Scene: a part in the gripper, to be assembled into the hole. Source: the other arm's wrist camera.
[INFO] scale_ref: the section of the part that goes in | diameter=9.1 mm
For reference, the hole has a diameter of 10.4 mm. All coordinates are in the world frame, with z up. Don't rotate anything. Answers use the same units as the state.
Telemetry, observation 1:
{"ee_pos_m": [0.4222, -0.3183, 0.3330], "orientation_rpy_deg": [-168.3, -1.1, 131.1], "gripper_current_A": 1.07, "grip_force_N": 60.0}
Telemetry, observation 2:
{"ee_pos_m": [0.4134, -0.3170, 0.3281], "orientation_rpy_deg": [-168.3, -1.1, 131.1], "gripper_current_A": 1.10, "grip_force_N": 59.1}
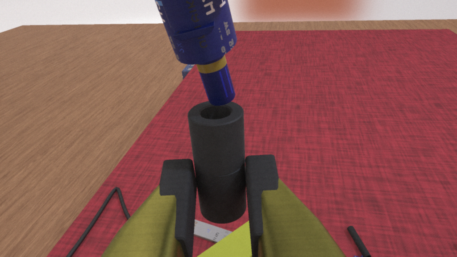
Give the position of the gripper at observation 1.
[0.4222, -0.3183, 0.3330]
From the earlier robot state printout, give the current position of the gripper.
[0.4134, -0.3170, 0.3281]
